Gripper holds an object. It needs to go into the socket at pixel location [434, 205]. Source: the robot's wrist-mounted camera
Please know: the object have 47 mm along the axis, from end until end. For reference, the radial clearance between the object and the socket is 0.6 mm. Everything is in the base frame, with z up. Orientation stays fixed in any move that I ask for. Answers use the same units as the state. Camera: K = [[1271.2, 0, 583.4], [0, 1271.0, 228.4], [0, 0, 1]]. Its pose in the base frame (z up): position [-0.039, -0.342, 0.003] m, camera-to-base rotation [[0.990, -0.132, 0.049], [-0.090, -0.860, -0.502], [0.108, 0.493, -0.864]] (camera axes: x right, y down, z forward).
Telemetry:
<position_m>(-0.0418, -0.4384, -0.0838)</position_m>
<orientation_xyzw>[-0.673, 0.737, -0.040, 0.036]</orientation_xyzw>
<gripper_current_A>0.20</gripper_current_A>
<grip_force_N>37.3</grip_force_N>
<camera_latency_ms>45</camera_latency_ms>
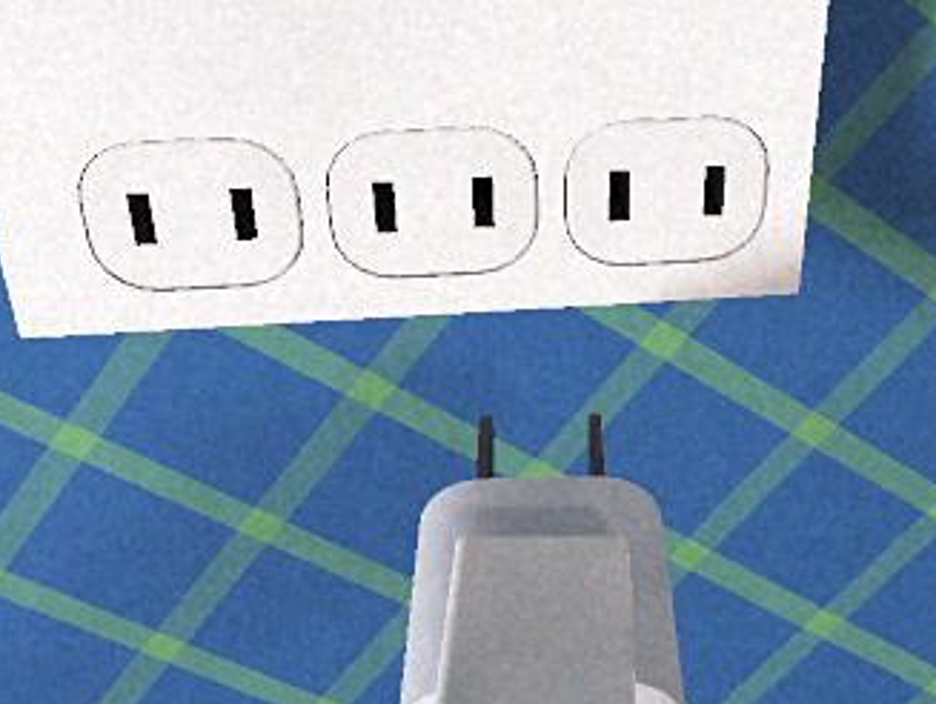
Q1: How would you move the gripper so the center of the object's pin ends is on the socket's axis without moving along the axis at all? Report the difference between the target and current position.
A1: (-0.0098, 0.0183, 0.0000)
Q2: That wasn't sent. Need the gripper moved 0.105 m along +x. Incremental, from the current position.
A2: (0.1050, 0.0000, 0.0000)
